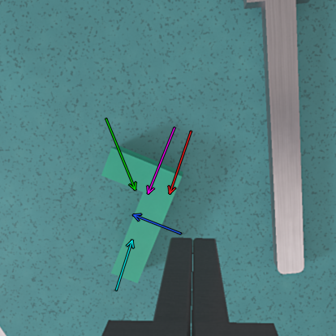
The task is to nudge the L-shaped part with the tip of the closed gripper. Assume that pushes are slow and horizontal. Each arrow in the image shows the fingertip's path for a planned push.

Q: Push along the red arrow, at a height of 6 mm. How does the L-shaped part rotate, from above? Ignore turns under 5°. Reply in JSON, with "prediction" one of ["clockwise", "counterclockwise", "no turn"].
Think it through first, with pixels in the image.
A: The push goes from (190, 131) to (169, 193).
In the image, it goes mostly down.
The center of mass is at (143, 208).
The push's line passes right of the center of mass.
Pushing down, right of the center of mass, turns it clockwise.
Answer: {"prediction": "clockwise"}
